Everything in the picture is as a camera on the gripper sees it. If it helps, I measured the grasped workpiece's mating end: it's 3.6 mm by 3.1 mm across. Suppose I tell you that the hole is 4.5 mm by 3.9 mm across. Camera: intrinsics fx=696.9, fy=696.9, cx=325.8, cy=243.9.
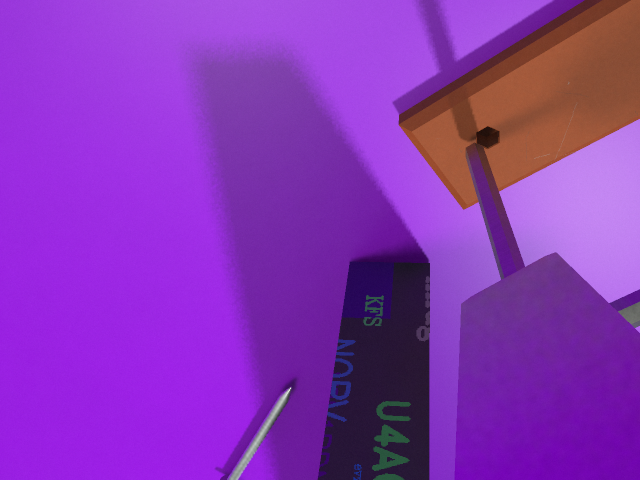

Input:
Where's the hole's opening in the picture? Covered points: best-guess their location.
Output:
[487, 137]

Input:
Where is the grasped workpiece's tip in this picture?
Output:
[474, 151]

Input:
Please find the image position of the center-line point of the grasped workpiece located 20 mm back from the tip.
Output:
[491, 205]

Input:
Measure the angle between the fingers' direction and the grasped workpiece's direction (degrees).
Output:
4°

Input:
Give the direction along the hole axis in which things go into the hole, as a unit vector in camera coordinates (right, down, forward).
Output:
[0.12, -0.61, 0.79]

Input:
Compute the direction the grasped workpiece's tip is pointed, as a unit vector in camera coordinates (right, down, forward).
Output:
[0.05, -0.53, 0.85]

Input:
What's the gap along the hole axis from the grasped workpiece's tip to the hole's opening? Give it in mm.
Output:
2.8 mm

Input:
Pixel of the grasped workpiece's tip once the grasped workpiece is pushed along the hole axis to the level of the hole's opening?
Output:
[473, 143]

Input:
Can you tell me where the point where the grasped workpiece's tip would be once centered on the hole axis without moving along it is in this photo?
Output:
[488, 145]

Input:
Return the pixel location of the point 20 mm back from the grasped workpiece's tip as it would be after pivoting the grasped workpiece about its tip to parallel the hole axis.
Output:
[480, 215]

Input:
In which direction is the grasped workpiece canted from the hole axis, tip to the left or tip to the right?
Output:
Left

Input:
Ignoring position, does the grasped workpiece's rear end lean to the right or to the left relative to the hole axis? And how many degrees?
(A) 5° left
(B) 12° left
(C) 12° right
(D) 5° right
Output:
D

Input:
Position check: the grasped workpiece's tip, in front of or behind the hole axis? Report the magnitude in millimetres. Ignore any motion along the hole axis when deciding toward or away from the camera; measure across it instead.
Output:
Behind, 0.8 mm

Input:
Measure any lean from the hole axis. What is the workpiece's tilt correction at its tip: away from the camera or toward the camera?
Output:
The tip needs 4° toward the camera.

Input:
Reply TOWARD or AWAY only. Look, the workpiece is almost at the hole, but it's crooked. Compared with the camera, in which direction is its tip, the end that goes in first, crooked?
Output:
AWAY

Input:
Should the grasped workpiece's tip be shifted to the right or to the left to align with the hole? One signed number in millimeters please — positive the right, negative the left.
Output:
2.6

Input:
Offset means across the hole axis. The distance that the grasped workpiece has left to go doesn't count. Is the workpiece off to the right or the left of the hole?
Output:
It's off to the left.
